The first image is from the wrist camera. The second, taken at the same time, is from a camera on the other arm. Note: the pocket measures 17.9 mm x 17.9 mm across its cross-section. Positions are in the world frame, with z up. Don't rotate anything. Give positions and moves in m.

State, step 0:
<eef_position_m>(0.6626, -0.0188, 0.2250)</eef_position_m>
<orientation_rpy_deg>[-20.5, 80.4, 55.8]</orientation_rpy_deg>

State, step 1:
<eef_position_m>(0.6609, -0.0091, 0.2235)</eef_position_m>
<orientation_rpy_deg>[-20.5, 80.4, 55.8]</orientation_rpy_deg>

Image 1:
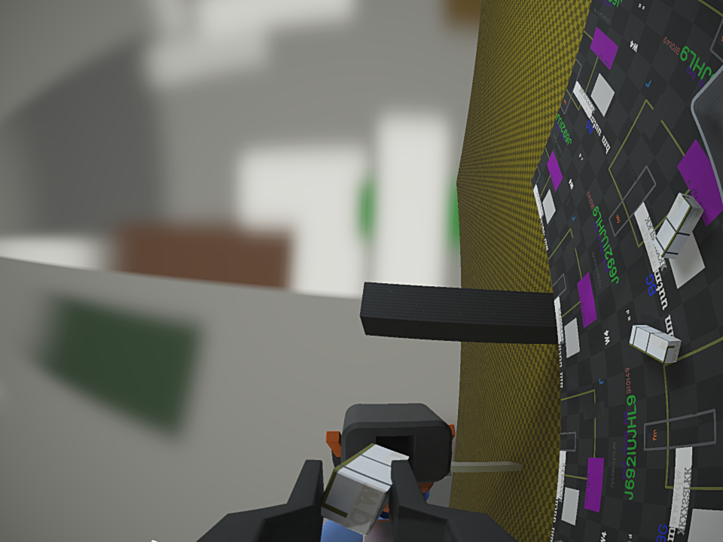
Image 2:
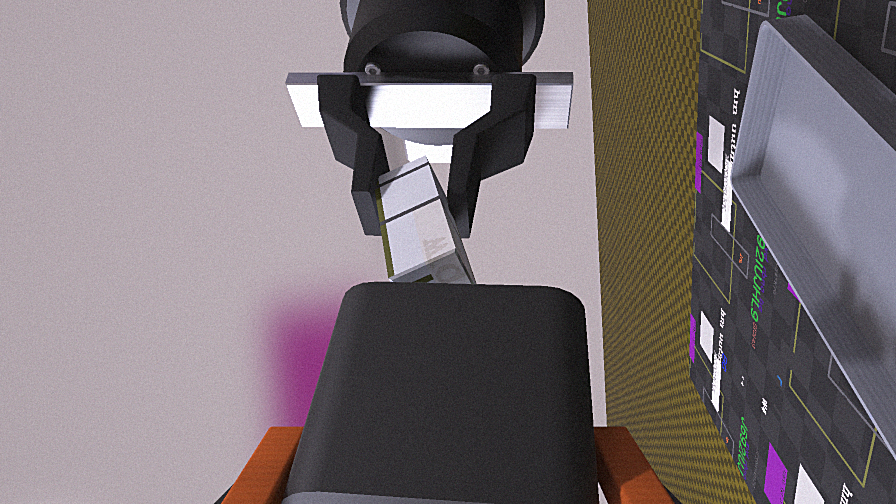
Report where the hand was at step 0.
(0.6626, -0.0188, 0.2250)
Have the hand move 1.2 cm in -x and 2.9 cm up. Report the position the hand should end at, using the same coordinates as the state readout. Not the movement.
(0.6489, -0.0091, 0.2525)
